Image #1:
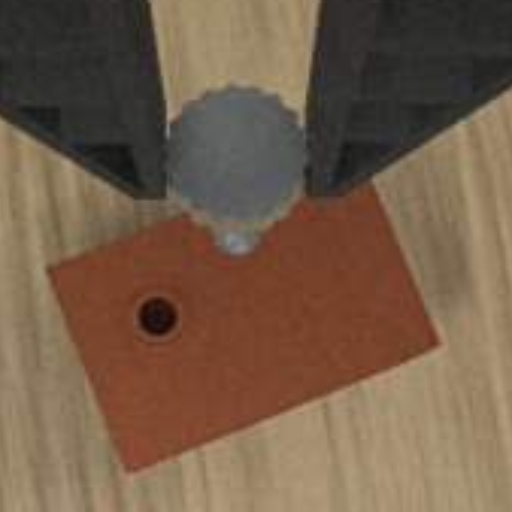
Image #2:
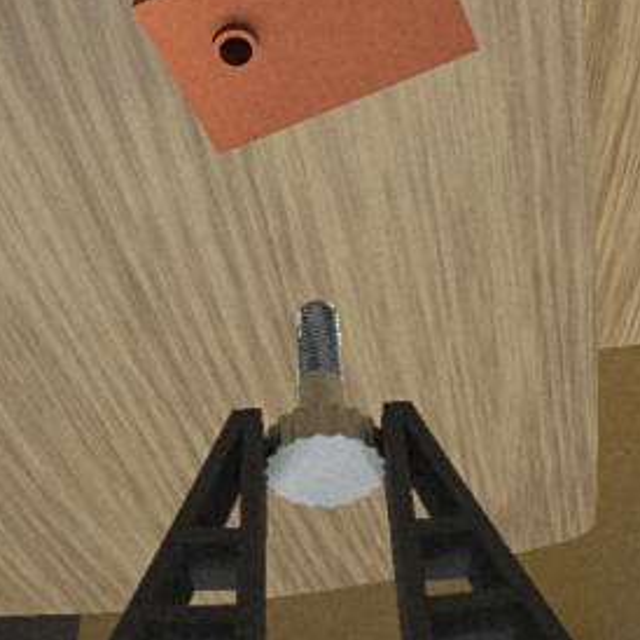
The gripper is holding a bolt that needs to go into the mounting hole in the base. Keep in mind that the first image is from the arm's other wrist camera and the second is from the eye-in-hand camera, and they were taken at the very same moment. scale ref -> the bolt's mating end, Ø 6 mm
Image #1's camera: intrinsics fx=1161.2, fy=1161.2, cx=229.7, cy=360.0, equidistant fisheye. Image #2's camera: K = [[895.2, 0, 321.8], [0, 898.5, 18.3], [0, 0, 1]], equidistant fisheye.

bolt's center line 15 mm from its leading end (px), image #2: [320, 389]
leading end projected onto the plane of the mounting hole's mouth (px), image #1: [224, 314]
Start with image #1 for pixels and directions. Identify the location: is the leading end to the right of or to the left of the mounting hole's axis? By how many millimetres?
13 mm right
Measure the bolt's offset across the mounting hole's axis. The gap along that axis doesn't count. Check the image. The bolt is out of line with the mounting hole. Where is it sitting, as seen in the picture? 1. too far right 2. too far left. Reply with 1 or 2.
1
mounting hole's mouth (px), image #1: [157, 316]
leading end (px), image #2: [317, 314]
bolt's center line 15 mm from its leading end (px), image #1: [236, 194]
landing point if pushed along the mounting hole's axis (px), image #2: [293, 46]
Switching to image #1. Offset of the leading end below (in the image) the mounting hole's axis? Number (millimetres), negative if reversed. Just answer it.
-1
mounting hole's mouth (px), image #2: [235, 51]
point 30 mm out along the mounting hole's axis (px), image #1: [150, 294]
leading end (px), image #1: [237, 231]
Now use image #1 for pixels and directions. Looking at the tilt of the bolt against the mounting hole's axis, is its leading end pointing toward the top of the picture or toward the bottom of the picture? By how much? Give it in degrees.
4° down
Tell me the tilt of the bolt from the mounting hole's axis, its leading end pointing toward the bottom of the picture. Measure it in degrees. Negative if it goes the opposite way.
4
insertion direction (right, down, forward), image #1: [-0.02, 0.09, 1.00]
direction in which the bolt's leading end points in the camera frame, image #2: [-0.04, -0.39, 0.92]
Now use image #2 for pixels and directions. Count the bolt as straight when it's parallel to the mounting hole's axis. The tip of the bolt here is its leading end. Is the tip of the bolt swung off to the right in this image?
Yes.
